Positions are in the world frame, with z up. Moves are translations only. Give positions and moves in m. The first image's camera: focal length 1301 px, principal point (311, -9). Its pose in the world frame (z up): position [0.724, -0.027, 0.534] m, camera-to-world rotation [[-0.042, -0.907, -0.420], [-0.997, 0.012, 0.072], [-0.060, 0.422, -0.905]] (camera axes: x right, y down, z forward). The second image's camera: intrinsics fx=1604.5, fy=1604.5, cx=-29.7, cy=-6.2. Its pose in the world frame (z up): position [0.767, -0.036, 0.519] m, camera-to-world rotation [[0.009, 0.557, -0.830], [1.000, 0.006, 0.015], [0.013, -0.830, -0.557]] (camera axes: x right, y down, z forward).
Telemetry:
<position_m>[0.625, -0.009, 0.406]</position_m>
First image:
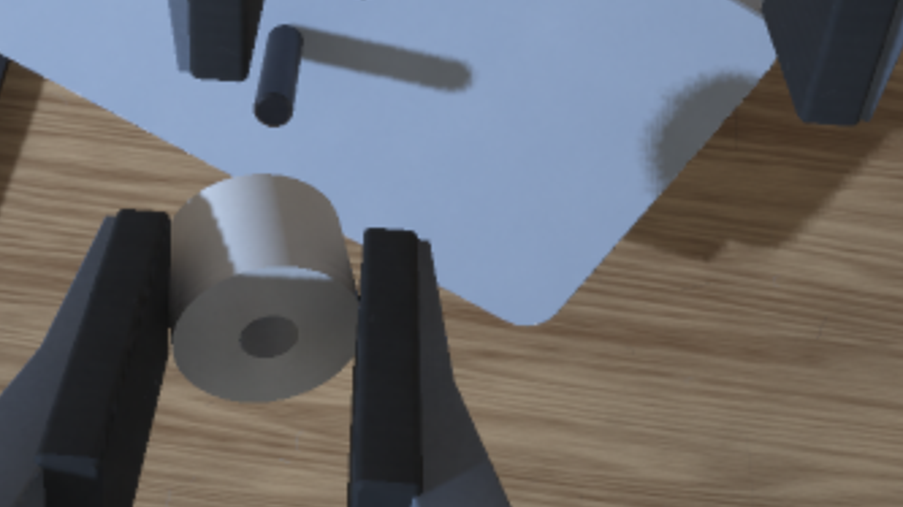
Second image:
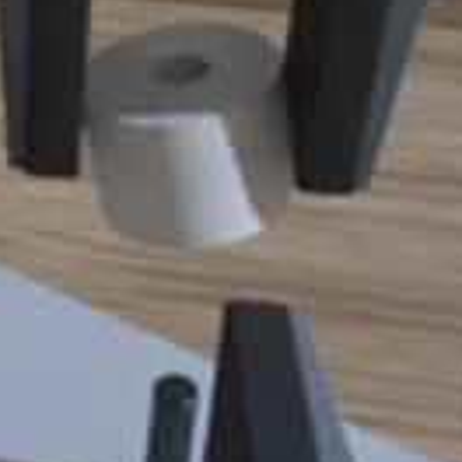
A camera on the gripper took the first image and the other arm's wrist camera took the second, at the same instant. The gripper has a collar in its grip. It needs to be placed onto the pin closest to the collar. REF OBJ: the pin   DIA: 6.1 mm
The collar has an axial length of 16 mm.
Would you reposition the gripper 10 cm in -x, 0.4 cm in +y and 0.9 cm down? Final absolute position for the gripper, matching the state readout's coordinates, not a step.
[0.525, -0.005, 0.397]

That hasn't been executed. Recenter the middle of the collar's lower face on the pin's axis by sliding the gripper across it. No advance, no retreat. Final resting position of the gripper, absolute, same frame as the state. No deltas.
[0.625, -0.009, 0.406]
